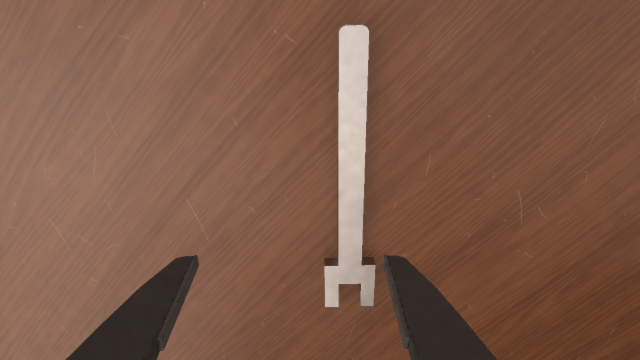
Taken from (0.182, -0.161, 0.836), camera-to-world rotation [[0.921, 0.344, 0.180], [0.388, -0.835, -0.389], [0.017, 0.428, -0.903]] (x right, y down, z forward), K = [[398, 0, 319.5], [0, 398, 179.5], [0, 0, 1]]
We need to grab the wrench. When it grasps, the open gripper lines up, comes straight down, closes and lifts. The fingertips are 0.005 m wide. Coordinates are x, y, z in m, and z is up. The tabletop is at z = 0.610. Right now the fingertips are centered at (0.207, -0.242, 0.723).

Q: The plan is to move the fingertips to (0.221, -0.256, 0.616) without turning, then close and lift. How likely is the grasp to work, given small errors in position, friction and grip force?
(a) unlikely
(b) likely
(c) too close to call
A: c

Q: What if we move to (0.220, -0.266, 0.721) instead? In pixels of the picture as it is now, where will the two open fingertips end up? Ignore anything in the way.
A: (215, 314) and (383, 314)

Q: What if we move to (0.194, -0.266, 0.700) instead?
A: (165, 259) and (319, 258)

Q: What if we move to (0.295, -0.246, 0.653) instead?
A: (386, 236) and (501, 236)

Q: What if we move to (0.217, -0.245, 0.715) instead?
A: (227, 261) and (399, 261)
